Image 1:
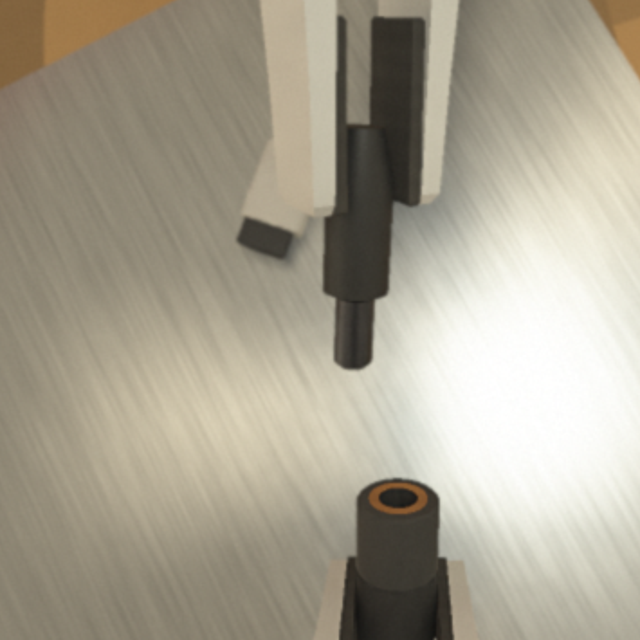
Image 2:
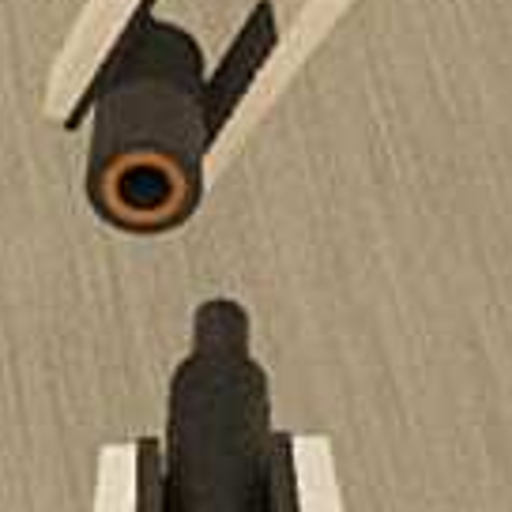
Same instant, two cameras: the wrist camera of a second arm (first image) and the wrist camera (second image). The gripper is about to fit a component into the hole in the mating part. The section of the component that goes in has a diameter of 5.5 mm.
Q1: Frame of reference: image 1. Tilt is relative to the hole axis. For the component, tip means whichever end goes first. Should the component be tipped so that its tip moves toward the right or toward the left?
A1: Its tip should move toward the right.
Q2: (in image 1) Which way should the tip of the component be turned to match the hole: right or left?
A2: Right
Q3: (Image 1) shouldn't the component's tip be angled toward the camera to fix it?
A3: yes
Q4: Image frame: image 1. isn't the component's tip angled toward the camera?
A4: no
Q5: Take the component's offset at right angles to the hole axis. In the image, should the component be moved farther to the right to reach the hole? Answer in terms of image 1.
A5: Yes
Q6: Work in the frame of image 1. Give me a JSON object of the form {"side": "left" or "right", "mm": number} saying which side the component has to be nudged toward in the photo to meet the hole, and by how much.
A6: {"side": "right", "mm": 6.8}
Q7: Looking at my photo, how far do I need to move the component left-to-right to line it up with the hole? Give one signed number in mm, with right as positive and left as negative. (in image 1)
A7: +6.8 mm
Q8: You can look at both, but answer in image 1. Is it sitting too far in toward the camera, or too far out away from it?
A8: Too far in toward the camera
